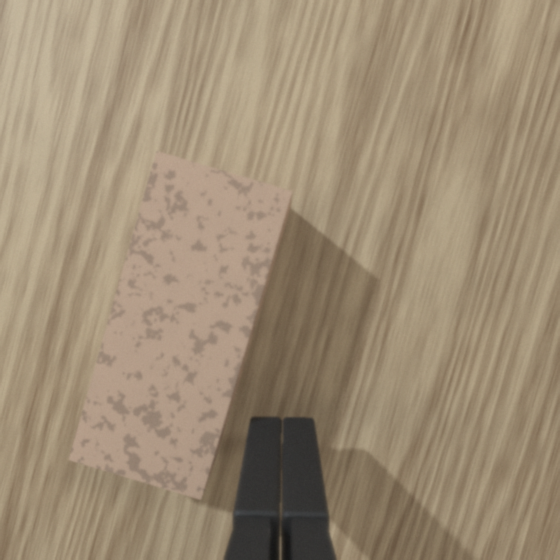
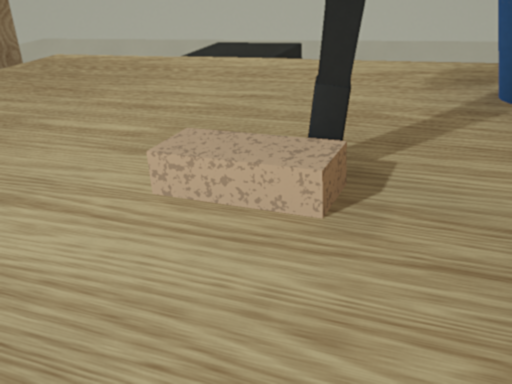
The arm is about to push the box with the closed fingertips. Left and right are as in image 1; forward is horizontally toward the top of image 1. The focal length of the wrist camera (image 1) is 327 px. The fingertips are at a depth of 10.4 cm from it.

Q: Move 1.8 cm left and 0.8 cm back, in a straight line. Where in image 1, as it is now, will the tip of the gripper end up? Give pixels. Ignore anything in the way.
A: [225, 467]

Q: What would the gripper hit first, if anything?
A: The box
